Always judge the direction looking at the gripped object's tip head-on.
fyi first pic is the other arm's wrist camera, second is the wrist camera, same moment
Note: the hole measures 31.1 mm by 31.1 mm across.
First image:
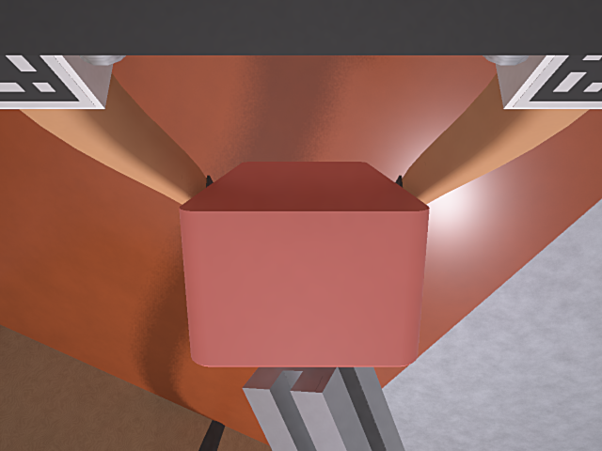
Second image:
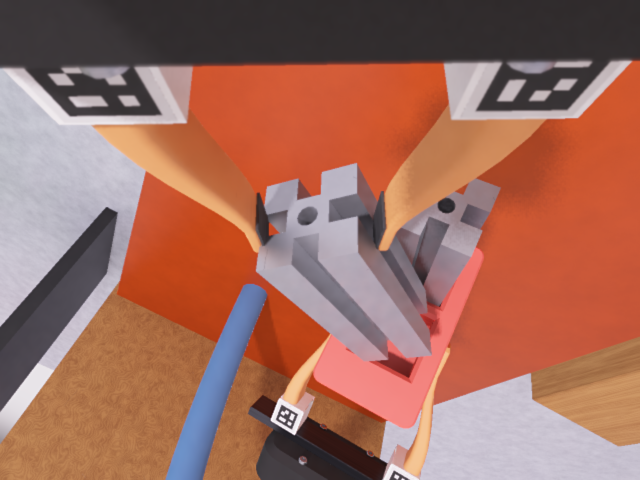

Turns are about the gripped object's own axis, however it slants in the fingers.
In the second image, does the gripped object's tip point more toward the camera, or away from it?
away
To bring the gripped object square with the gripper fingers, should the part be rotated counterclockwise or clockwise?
clockwise
